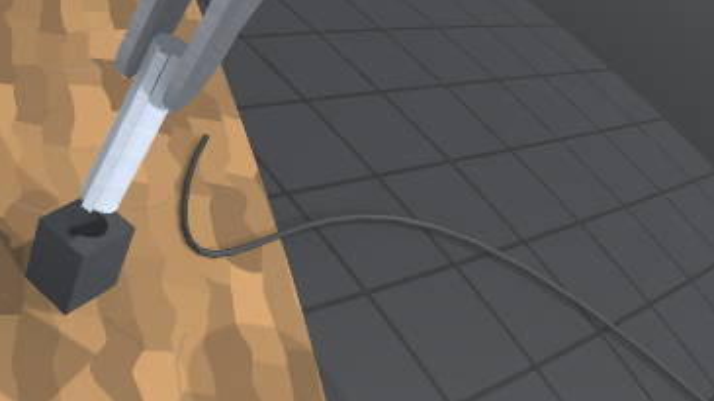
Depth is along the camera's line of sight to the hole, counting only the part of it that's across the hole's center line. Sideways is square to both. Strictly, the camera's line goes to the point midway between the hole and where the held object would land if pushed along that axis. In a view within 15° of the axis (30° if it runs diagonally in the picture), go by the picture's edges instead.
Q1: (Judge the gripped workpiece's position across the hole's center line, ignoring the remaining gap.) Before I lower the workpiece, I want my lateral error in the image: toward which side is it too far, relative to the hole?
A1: The right.

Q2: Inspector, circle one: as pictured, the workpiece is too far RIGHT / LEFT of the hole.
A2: Right

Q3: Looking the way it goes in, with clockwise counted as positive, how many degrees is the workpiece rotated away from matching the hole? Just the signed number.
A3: -12

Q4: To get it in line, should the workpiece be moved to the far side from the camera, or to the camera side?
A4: To the camera side, 2.3 mm.

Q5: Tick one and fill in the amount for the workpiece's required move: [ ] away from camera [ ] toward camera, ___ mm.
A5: Toward camera, 2.3 mm

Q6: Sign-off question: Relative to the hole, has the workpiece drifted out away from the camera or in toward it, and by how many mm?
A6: Out away from the camera, 2.3 mm

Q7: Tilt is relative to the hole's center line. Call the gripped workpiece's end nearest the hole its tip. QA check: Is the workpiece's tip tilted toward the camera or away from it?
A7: The tip is tilted 4° toward the camera.

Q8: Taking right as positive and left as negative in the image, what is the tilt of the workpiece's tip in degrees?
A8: -9°
